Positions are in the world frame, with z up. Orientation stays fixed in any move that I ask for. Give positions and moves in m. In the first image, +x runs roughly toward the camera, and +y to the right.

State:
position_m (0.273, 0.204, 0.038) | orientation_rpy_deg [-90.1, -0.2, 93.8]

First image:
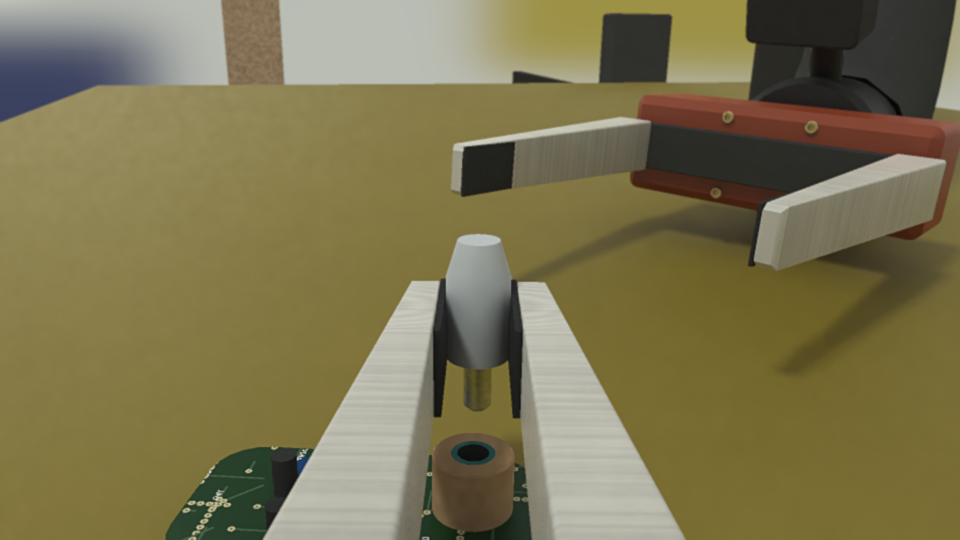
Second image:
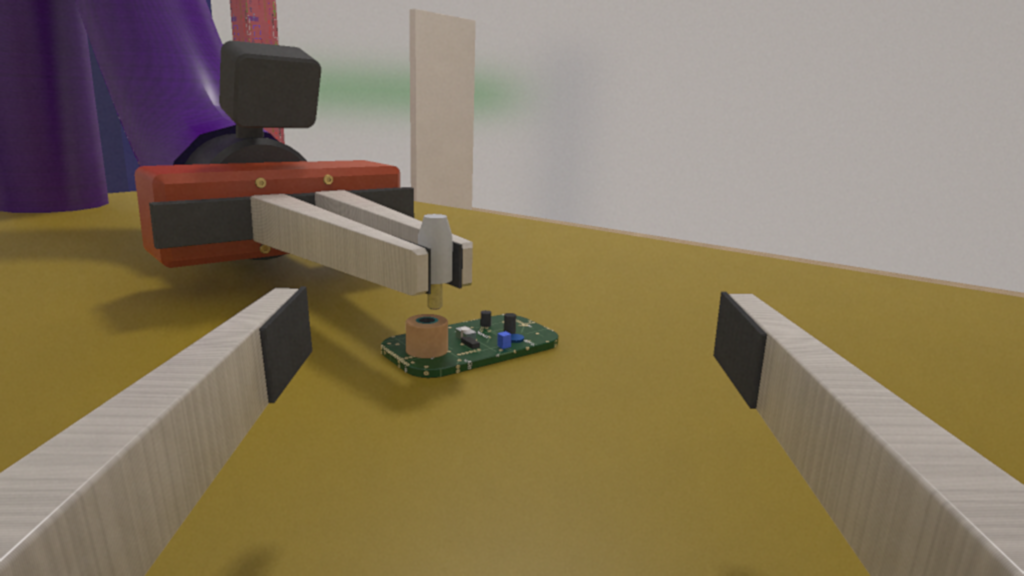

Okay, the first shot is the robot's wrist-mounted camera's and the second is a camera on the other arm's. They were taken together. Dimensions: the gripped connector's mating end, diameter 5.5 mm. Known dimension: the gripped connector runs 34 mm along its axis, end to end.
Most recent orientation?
[-90.1, -0.2, 93.8]
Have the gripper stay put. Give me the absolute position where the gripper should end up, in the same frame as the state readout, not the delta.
(0.273, 0.204, 0.038)
